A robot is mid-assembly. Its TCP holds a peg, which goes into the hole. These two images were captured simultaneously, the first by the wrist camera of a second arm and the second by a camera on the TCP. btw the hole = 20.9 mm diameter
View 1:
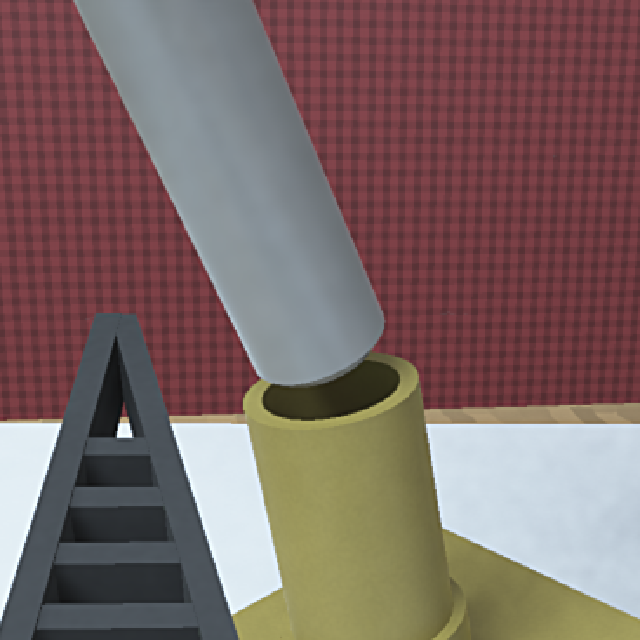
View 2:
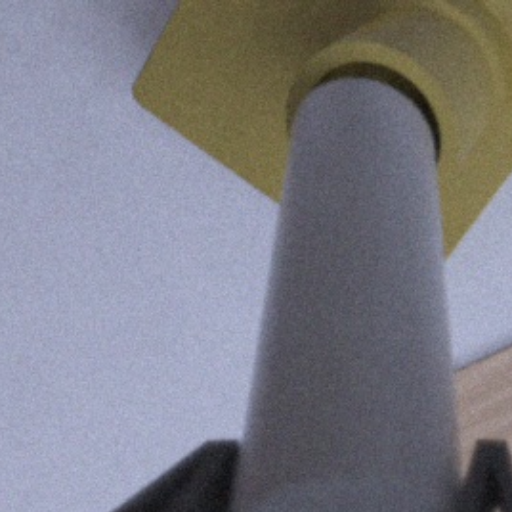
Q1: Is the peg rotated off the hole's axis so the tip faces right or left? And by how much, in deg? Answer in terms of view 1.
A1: 12° right
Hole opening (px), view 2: (373,133)
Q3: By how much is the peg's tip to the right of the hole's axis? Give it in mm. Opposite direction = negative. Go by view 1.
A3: 0
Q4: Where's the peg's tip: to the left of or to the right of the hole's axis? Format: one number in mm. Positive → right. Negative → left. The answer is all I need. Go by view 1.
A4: 0
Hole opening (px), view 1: (330,388)
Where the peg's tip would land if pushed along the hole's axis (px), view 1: (331,388)
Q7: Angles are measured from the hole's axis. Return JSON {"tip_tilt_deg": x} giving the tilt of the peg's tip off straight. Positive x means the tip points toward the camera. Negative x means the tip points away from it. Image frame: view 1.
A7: {"tip_tilt_deg": -8}
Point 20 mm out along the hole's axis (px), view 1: (307,262)
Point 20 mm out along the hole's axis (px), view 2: (339,166)
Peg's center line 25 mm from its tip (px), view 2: (362,216)
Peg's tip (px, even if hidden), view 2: (364,142)
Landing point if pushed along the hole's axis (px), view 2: (373,133)
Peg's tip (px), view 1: (324,352)
